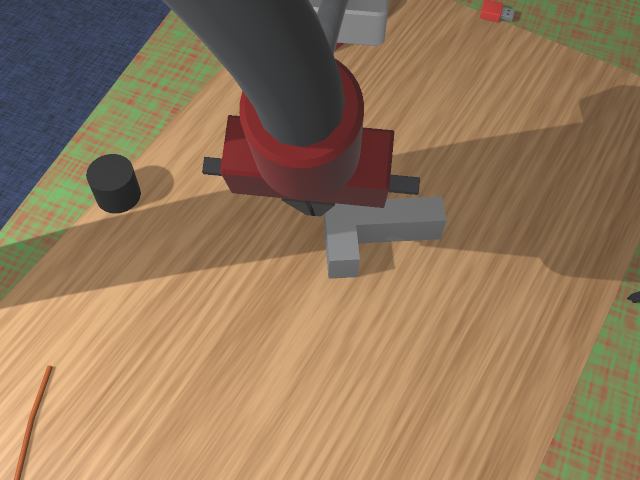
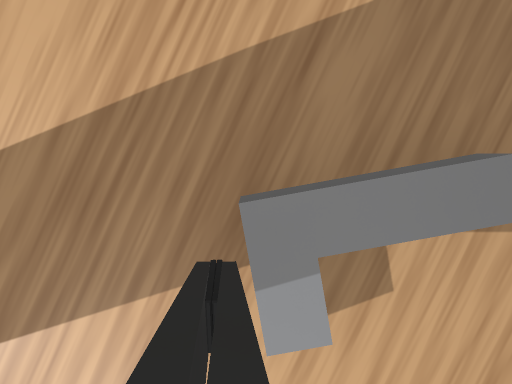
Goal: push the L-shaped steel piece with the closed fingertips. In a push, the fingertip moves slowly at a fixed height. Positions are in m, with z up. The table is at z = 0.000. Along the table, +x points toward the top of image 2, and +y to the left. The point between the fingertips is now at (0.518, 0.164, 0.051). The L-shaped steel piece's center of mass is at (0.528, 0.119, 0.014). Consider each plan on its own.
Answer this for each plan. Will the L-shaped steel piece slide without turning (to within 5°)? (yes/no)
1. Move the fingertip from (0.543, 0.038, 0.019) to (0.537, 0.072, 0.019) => yes
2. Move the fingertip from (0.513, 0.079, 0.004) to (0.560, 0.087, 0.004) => no
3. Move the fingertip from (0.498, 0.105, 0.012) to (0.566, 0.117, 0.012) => no
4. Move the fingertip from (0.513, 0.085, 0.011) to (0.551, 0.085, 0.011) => no
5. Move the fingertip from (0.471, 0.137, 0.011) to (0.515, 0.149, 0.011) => no
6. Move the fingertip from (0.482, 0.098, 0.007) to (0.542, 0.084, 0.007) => no
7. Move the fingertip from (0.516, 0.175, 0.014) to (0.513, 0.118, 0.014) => no
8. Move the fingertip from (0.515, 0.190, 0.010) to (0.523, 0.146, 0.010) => yes
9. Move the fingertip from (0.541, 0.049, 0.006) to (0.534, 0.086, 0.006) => yes
